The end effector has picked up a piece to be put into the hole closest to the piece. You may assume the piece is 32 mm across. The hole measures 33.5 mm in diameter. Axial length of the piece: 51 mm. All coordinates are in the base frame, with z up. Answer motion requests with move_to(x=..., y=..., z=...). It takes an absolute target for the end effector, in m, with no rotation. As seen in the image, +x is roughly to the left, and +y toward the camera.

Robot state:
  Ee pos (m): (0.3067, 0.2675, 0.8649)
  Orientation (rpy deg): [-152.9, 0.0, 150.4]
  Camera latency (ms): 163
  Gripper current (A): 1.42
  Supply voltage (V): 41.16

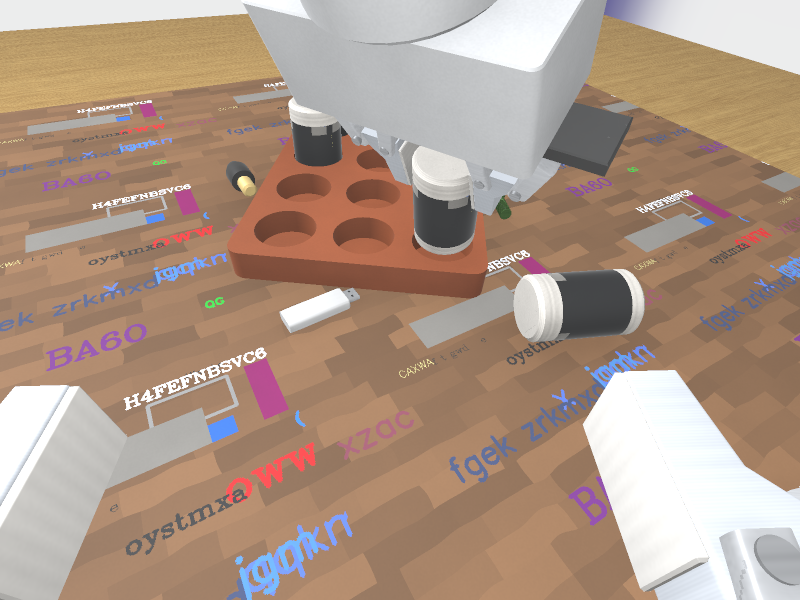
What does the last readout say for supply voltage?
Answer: 41.16 V
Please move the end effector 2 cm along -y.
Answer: move_to(x=0.3067, y=0.2475, z=0.8649)
